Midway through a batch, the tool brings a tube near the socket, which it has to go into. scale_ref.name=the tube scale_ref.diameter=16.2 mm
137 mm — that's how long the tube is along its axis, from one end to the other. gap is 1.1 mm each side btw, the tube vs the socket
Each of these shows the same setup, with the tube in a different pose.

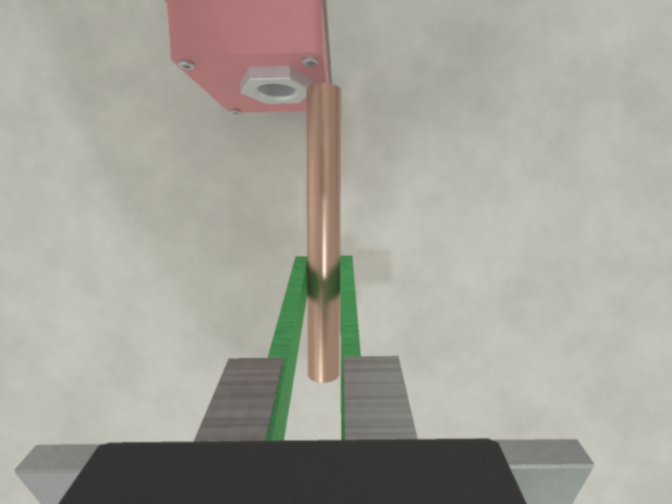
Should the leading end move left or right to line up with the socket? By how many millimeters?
Left, 22 mm

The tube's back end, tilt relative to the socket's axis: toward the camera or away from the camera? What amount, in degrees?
0°
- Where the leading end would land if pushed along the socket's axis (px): (323, 83)

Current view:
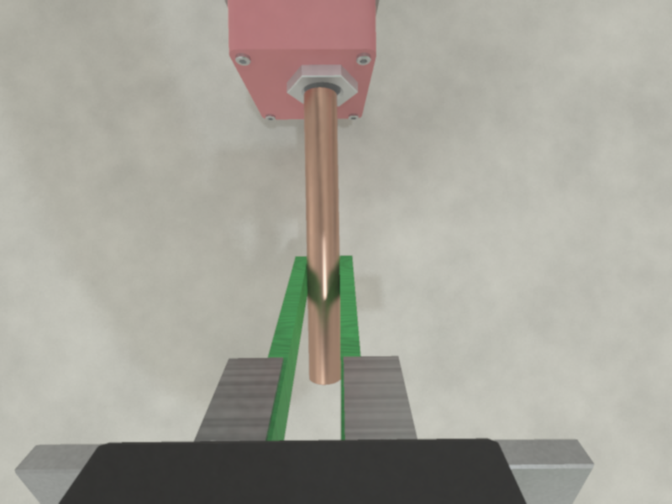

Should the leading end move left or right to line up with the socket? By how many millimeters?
Right, 1 mm

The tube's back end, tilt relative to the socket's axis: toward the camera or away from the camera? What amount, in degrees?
0°
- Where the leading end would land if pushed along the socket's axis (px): (320, 87)

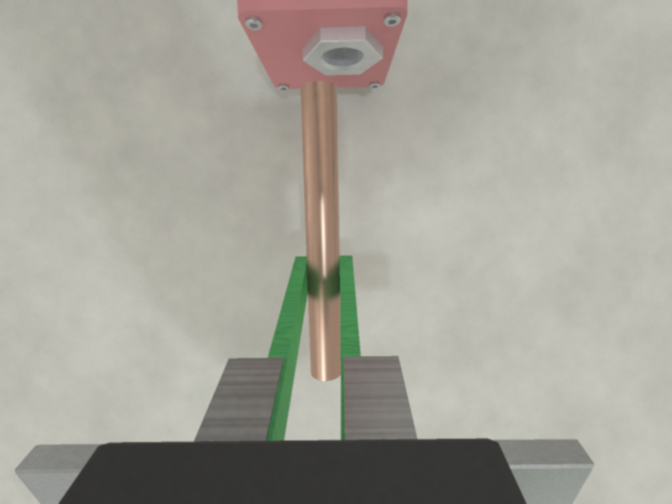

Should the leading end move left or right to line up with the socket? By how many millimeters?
Right, 11 mm

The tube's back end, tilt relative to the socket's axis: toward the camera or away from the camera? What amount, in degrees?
Away, 3°
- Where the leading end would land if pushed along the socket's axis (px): (317, 58)

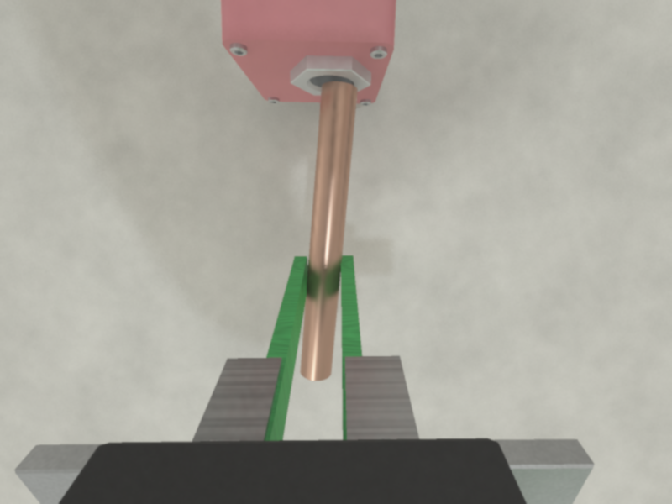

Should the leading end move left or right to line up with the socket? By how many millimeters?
Left, 4 mm

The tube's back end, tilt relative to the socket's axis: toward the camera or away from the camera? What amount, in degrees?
0°
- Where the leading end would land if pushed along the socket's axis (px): (339, 85)

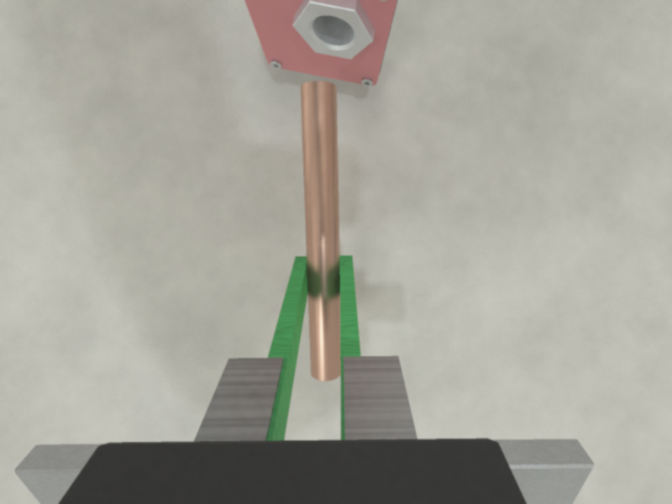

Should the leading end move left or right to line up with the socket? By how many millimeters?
Right, 2 mm

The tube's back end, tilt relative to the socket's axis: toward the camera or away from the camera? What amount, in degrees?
Away, 8°
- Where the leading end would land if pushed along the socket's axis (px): (327, 38)

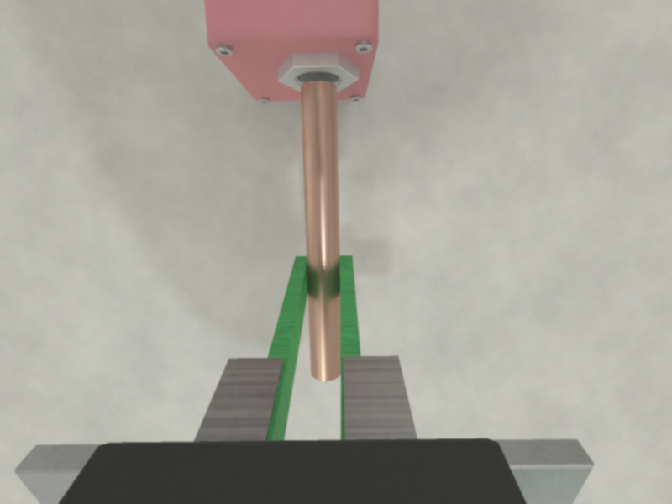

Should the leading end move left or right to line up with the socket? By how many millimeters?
0 mm

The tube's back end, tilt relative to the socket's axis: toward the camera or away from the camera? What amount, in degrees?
0°
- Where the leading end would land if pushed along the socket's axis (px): (318, 81)

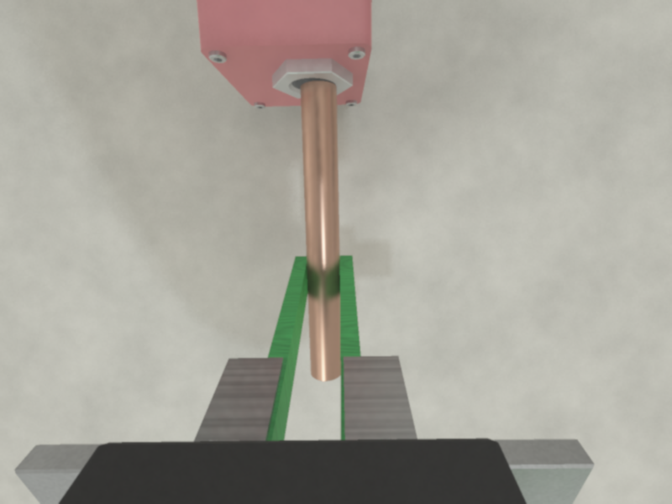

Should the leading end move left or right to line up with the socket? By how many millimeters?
Left, 3 mm

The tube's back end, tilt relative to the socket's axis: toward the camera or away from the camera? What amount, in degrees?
0°
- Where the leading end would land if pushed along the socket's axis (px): (318, 87)

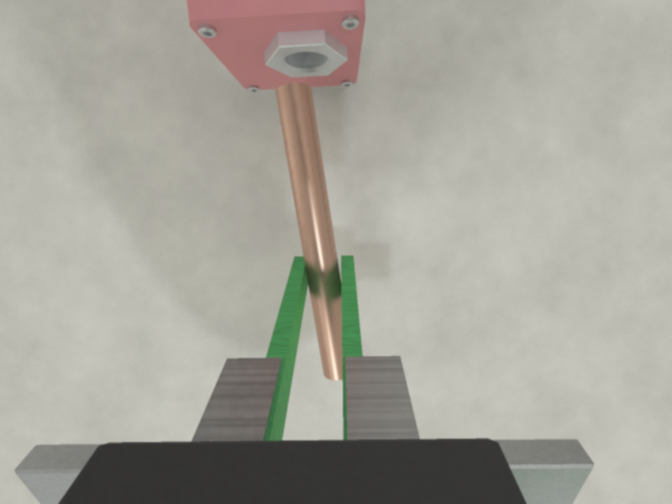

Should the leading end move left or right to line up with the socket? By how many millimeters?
Right, 6 mm

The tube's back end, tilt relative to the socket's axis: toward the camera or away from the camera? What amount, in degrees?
Toward, 1°
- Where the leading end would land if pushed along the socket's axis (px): (291, 66)
